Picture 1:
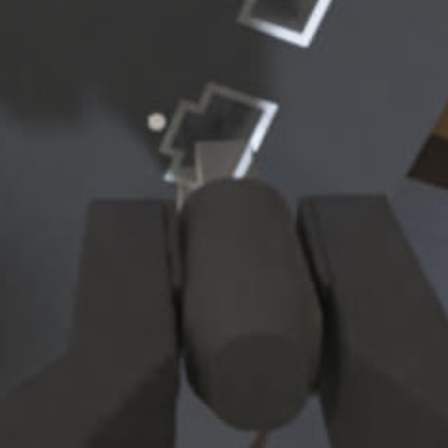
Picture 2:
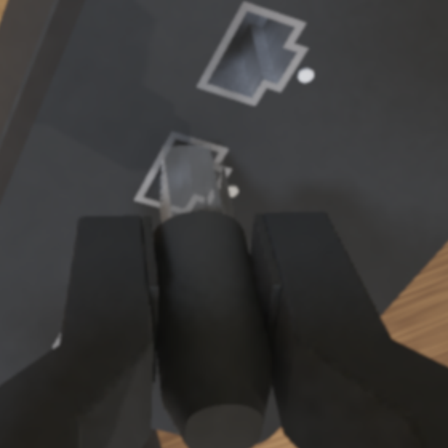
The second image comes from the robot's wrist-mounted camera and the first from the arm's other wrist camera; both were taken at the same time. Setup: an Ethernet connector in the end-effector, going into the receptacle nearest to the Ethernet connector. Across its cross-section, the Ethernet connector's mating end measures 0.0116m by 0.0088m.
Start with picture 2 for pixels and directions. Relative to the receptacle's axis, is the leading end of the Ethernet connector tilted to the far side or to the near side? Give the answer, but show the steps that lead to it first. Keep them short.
If it were straight, the Ethernet connector would be seen about 40° from end-on
It's seen about 43° from end-on
Its back end leans 43 - 40 = 3° to the far side, so its leading end points to the near side
=> near side

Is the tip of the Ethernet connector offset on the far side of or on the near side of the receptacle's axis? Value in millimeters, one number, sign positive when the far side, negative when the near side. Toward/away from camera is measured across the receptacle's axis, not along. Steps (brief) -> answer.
Picture 2: leading end at (183, 175), receptacle at (180, 175)
Picture 1: leading end at (222, 183), receptacle at (219, 142)
Let g be the gap along the axis, d the offset away from picture 2's camera, and s the offset to the right in picture 2
s ≈ 0.5 mm
In picture 2 it looks 0.1 mm out along the axis: 0.64 g + 0.77 d = 0.1
In picture 1 it looks 5.0 mm out along the axis: 0.43 g - 0.9 d - 0.1 s = 5.0
Solving: g = 4.4 mm, d = -3.5 mm
=> -3.5

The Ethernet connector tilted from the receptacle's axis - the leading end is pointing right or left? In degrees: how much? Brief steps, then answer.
Leading end at (183, 175)
30 mm back along its center line: (209, 338)
If it were straight, that would be at (202, 332)
The difference has a component of 5.7 px right
At about 8.27 px/mm, that's 5.7 / 8.27 = 0.7 mm
Its back end leans asin(0.7 / 30) = 1° that way, so its leading end points left
=> 1° left

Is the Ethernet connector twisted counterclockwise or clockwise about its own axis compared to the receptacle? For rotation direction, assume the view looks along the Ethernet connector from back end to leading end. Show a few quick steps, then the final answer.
Across its leading end, its midline runs from (153, 176) to (214, 174)
Matched to the receptacle, that would run from (155, 167) to (211, 182)
So it's rolled about 22° counterclockwise
=> counterclockwise
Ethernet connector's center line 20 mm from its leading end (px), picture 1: (236, 260)
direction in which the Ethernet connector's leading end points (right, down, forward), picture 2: [0.00, -0.72, 0.70]
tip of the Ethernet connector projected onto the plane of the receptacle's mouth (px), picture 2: (181, 156)
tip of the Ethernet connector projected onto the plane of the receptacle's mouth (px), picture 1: (218, 168)
